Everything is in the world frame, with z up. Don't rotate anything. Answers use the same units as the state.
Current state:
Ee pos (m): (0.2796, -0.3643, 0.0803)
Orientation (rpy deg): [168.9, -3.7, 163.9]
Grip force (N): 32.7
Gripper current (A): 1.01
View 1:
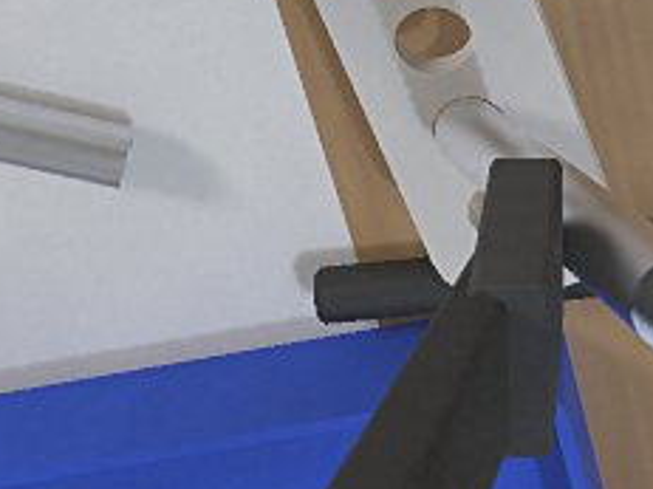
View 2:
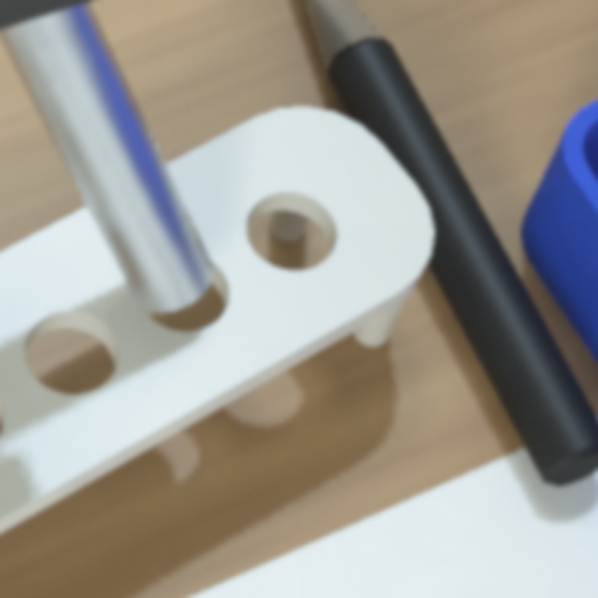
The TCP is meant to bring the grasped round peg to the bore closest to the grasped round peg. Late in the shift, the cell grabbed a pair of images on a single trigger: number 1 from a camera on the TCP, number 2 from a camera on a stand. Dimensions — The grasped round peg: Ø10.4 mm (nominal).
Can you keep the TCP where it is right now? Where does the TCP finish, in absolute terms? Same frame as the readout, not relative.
(0.2796, -0.3643, 0.0803)

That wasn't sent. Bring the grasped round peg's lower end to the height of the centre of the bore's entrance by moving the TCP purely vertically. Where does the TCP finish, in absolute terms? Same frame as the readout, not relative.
(0.2796, -0.3643, 0.0763)
